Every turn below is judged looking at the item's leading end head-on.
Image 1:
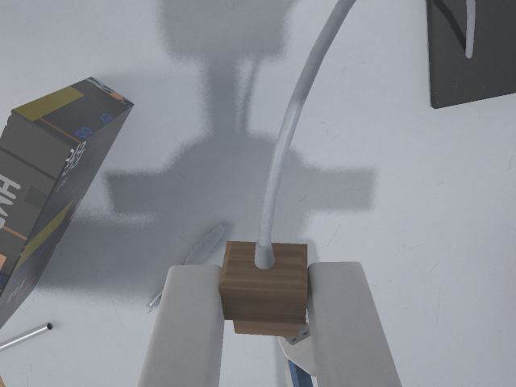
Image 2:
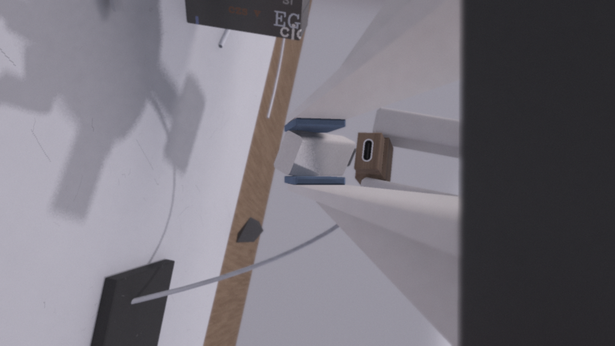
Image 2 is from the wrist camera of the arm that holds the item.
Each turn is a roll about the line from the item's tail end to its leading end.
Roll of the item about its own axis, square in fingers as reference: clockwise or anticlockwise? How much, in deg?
anticlockwise, 25 deg
